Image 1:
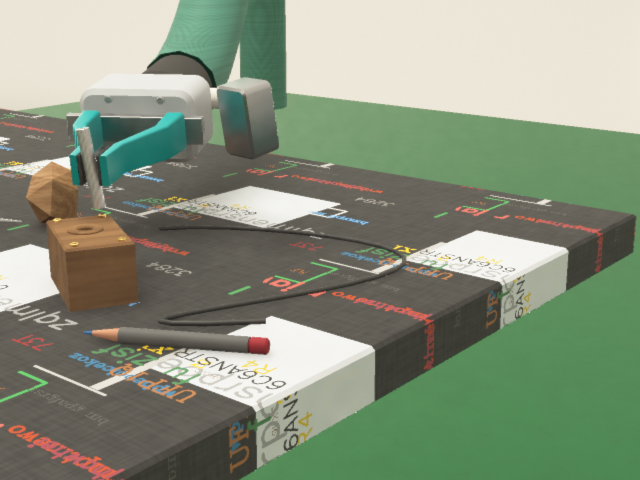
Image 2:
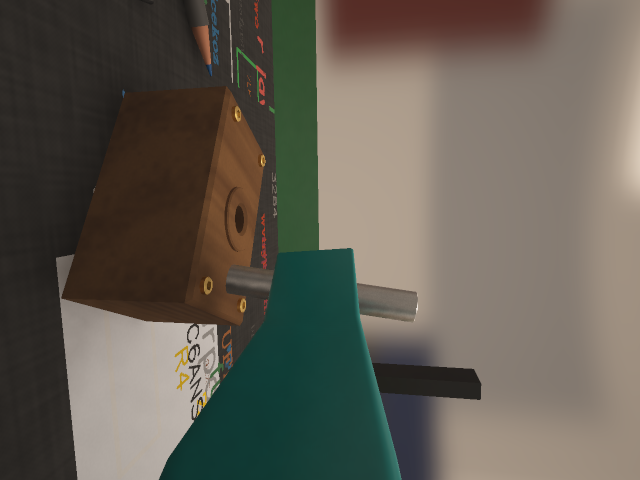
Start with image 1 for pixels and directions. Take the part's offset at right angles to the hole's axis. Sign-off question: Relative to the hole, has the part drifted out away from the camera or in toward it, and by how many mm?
Out away from the camera, 23.7 mm
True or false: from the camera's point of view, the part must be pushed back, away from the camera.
False
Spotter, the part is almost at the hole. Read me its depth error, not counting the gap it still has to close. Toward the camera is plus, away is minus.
-23.7 mm
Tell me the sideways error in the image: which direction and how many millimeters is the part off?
Right, 8.5 mm
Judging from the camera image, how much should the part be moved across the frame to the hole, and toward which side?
8.5 mm toward the left
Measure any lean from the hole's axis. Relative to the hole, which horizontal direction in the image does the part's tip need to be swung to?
Left
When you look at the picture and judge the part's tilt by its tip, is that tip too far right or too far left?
The tip is too far right.
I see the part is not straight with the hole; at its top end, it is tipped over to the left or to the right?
It is tipped to the left.
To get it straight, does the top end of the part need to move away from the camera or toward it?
Toward
